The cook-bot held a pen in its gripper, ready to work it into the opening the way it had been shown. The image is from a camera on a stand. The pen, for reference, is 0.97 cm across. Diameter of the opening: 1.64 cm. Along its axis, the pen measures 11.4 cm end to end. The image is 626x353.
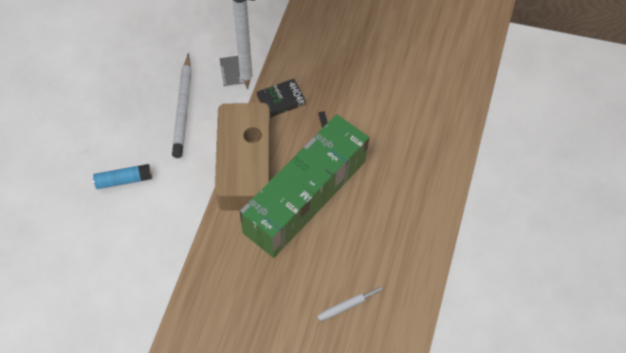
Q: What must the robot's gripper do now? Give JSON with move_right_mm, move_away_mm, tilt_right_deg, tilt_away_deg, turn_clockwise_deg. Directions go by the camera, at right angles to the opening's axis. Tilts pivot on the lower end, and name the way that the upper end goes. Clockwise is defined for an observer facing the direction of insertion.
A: {"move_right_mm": 0.8, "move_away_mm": -0.9, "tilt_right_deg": 0, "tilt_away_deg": 0, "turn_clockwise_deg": 0}
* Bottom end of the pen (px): (247, 89)
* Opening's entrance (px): (252, 135)
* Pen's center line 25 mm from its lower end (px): (245, 69)
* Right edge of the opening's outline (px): (262, 134)
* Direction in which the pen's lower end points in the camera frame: [0.02, 0.42, 0.91]
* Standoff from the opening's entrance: 6.67 cm
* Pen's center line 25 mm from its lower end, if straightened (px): (245, 69)
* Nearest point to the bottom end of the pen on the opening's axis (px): (248, 89)
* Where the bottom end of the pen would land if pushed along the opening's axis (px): (251, 134)
